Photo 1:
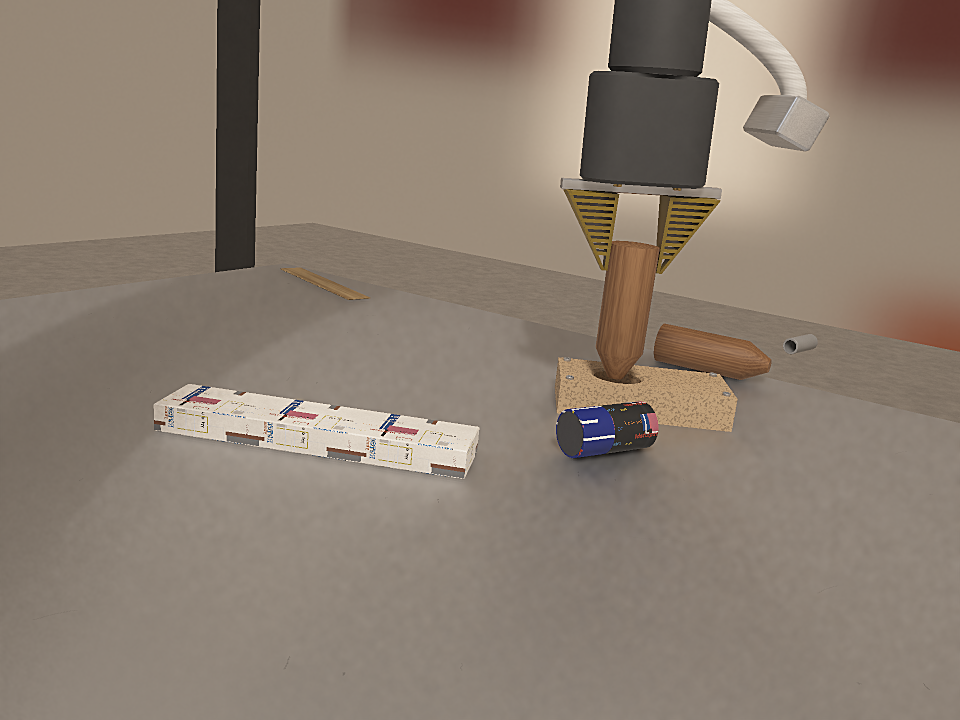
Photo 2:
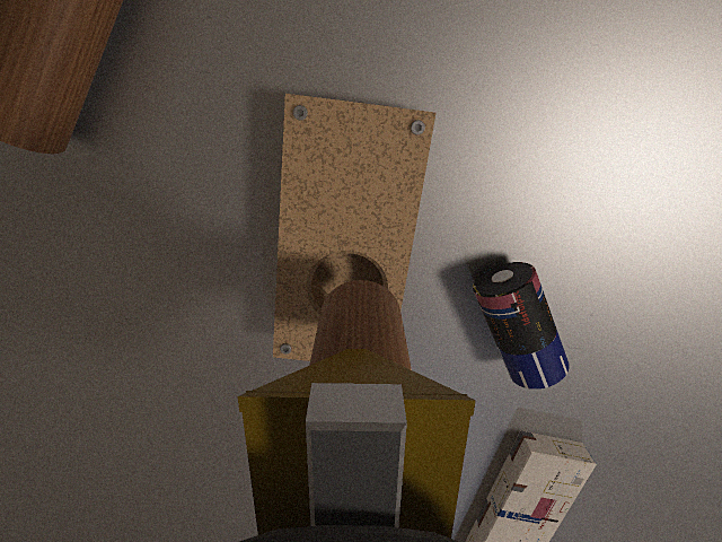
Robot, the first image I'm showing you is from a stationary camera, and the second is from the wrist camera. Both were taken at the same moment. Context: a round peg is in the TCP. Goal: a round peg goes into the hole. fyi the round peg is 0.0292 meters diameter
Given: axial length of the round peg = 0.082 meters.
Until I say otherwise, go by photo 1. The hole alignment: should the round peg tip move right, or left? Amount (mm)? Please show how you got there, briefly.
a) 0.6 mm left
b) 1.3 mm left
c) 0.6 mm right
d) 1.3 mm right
Tip at x=615, y=377, hole at x=617, y=375
Gap along the axis ≈ 0.6 mm
Pushed straight in, it lands at x=615, y=377
Its miss has a component of 2.2 px left
Scale that way ≈ 1.63 px/mm
Offset = 2.2 / 1.63 = 1.3 mm
So: d
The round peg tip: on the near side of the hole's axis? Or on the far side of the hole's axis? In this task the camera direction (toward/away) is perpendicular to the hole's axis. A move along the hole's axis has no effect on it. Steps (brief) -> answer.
Photo 1: tip at x=615, y=377, hole at x=617, y=375
Photo 2: tip at x=360, y=296, hole at x=347, y=289
Let g be the gap along the axis, d the offset away from photo 1's camera, and s the offset to the right in photo 1
s ≈ -1.4 mm
In photo 1 it looks -1.1 mm out along the axis: 0.96 g + 0.28 d = -1.1
In photo 2 it looks 5.7 mm across the axis (right is positive): -0.99 d + 0.17 s = 5.7
Solving: g = 0.6 mm, d = -6.0 mm
So: Near side
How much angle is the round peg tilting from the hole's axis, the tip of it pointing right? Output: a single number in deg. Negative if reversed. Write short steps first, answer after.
Tip at x=615, y=377
50 mm back along its center line: x=627, y=297
If it were straight, that would be at x=626, y=297
The difference has a component of 0.5 px right
At about 1.69 px/mm, that's 0.5 / 1.69 = 0.3 mm
Its rear end leans asin(0.3 / 50) = 0° that way
So: 0
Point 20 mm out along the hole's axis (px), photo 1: x=622, y=344
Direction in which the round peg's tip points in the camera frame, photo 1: [-0.10, 0.96, 0.27]
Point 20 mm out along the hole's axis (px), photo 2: x=345, y=313
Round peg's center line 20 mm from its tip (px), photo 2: x=360, y=320
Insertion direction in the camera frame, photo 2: [0.01, -0.37, 0.93]
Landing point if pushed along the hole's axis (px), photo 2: x=360, y=295
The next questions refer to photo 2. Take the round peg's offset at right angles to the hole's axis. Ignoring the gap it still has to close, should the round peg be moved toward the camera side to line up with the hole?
Yes
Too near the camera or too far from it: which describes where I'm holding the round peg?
Too far from it.
